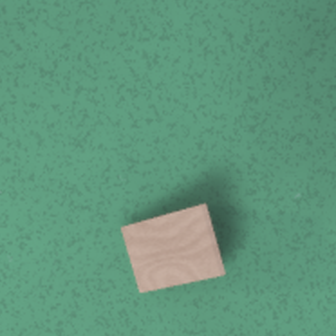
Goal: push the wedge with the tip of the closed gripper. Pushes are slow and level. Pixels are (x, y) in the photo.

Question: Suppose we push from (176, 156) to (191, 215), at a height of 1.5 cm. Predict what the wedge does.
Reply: It slides, and turns clockwise by about 15° (seen from above).

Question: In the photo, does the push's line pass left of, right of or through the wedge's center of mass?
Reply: Right of it

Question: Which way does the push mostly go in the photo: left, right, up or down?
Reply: down
